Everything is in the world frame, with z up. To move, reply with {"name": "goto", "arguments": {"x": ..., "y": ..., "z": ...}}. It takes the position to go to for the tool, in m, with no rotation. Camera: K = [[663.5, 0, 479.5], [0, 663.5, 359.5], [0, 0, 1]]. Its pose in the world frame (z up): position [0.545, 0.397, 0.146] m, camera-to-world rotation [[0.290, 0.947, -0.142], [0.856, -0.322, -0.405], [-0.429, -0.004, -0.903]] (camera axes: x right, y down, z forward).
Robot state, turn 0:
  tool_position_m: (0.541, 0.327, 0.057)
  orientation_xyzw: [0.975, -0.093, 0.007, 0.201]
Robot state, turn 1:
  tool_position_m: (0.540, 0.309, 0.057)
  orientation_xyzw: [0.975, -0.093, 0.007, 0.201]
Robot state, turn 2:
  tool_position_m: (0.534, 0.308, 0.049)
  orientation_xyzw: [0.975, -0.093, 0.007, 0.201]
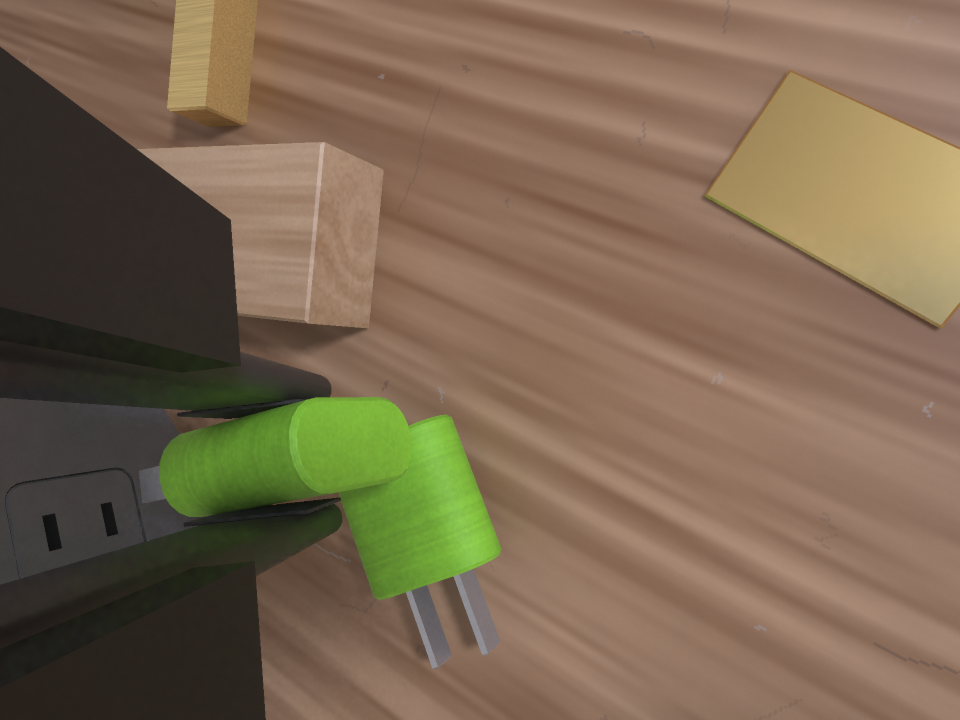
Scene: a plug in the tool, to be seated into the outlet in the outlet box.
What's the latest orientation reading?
[0.975, -0.093, 0.007, 0.201]
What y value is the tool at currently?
0.308
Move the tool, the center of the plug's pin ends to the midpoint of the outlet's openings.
{"name": "goto", "arguments": {"x": 0.536, "y": 0.281, "z": 0.051}}
